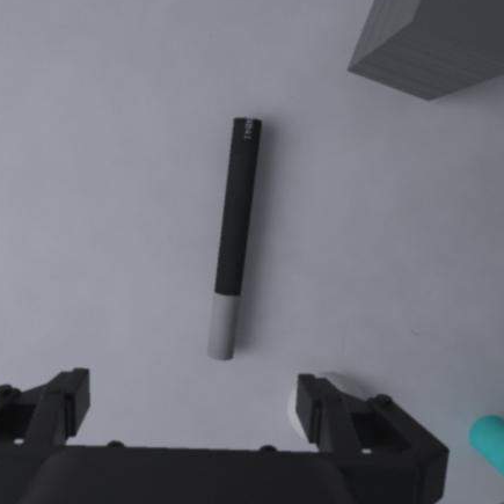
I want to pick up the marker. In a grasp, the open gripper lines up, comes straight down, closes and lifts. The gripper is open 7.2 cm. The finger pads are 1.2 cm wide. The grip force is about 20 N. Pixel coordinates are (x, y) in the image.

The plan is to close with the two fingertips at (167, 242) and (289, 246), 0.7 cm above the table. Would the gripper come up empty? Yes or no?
No
